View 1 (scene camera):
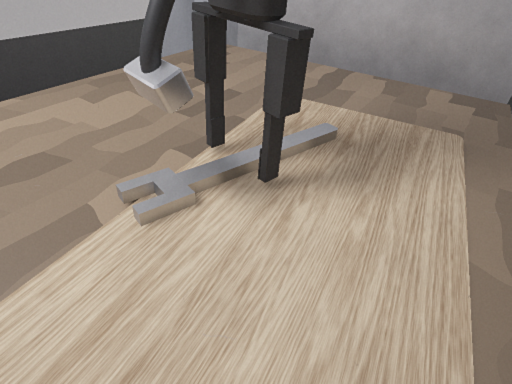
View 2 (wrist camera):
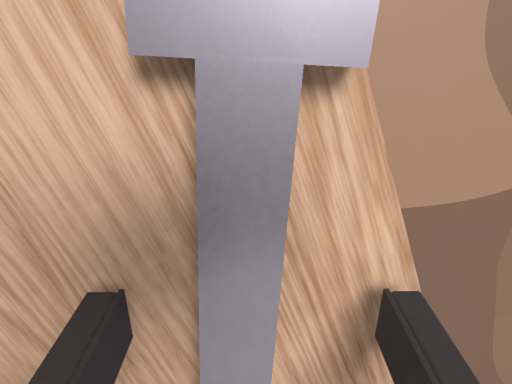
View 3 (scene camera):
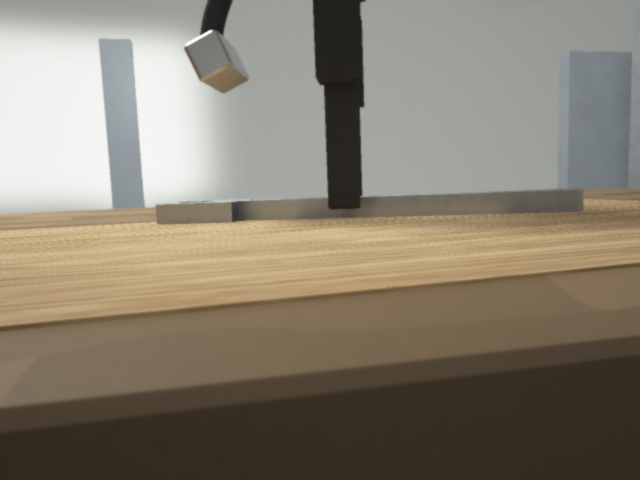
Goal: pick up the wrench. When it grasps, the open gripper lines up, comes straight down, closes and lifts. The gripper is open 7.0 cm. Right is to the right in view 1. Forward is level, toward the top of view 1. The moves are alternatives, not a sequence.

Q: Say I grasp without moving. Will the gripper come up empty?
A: No

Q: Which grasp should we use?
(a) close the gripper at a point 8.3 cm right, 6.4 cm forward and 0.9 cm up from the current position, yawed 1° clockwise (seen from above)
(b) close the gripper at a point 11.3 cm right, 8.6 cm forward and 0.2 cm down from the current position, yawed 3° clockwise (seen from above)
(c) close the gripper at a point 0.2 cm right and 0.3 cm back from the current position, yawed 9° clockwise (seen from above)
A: (c)

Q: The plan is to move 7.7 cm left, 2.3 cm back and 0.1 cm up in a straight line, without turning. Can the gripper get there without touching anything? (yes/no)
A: no

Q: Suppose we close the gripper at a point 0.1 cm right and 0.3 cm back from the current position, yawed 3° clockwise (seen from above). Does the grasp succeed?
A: Yes.

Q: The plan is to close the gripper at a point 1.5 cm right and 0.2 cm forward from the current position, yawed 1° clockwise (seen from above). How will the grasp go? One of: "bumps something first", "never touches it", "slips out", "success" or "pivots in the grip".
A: success

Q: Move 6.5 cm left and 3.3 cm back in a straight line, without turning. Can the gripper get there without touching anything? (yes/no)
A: no
